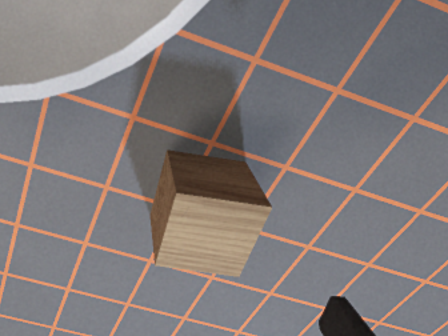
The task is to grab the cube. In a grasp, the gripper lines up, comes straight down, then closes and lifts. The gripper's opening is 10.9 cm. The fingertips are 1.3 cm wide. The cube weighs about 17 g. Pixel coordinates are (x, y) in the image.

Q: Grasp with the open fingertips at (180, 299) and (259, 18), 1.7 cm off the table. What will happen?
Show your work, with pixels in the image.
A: Way in: clear.
The fingers overlap it by 1.3 cm from their tips.
Width at the pads: 3.0 cm
Once gripped, the pads press on it head-on.
Weight: about 17 g
Center of mass: (202, 211), 0.1 cm horizontally from the middle of where it's gripped
The pads can hold that.
Answer: It's held firmly, and lifts cleanly.
